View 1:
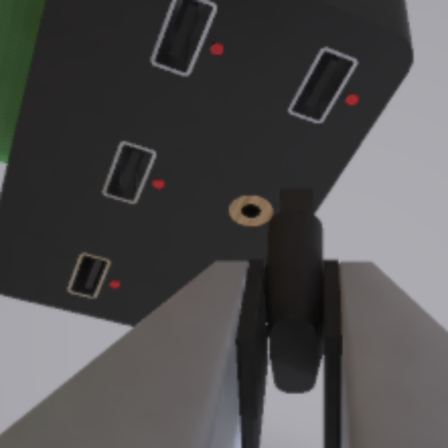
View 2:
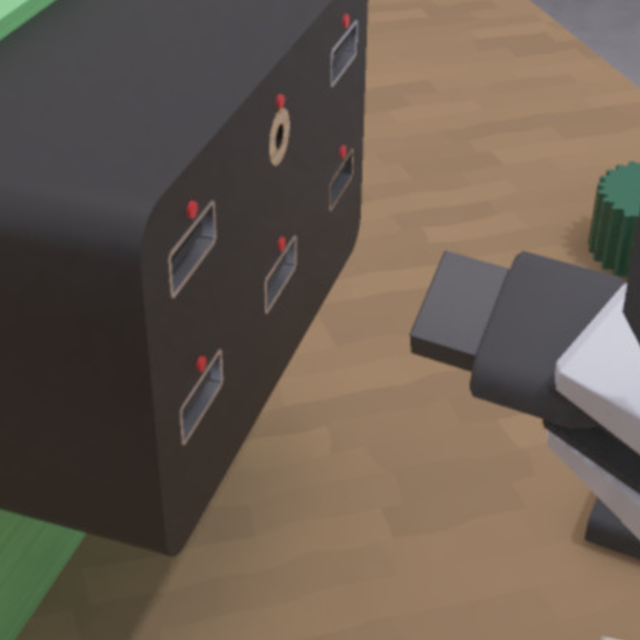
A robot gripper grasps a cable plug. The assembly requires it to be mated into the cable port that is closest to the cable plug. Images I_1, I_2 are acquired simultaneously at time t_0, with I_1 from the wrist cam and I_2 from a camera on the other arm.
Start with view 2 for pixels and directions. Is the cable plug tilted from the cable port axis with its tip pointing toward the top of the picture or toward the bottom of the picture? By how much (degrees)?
6° up
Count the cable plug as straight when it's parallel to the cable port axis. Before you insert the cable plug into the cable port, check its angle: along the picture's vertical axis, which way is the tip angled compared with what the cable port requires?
Up
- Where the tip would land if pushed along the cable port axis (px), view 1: [295, 94]
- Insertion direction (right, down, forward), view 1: [-0.03, -0.82, 0.58]
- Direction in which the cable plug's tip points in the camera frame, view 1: [0.00, -0.76, 0.65]
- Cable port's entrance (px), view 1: [321, 87]
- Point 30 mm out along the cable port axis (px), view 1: [328, 220]
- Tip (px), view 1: [297, 221]
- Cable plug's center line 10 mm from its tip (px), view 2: [508, 325]
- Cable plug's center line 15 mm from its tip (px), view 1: [295, 295]
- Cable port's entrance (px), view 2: [193, 248]
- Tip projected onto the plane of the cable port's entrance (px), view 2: [204, 258]
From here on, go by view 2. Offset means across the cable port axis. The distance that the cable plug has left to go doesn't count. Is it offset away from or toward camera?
Away
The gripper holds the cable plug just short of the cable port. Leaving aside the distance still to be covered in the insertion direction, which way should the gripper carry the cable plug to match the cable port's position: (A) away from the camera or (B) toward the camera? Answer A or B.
B
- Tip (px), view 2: [427, 301]
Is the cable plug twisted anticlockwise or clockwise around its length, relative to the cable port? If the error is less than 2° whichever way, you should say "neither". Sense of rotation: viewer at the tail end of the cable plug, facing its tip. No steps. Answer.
Anticlockwise
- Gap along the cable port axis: 28.8 mm
